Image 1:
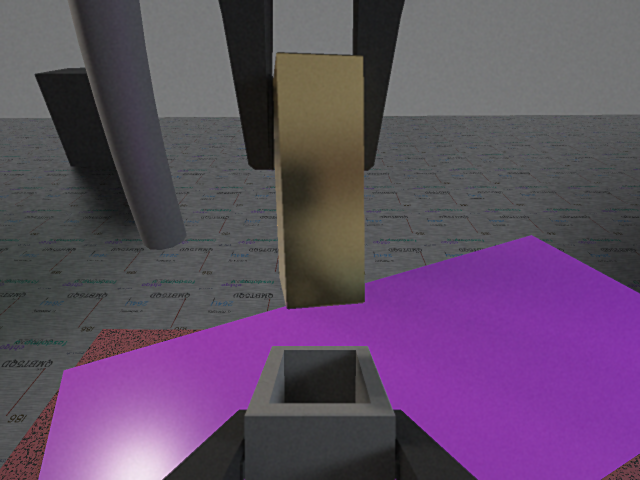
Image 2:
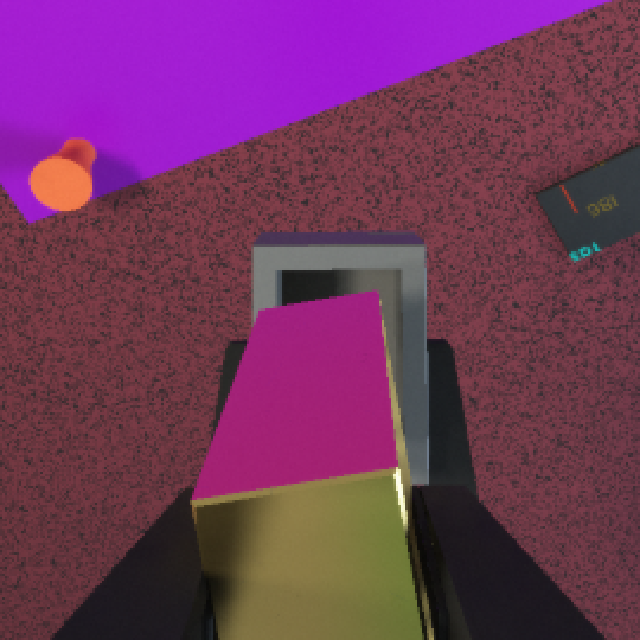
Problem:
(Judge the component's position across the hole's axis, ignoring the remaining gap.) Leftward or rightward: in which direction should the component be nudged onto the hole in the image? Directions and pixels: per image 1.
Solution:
Rightward
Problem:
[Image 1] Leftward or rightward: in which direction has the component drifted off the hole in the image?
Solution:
Leftward
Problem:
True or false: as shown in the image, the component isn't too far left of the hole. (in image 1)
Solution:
False
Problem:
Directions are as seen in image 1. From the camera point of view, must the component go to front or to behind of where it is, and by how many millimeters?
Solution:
To front, 2.0 mm
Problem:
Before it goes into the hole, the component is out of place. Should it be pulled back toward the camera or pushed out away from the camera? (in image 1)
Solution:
Pulled back
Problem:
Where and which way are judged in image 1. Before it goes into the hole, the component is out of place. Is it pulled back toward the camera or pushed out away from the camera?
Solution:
Pushed out
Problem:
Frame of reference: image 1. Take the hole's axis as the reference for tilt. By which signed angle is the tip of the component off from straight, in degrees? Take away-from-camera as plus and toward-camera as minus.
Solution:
+6°
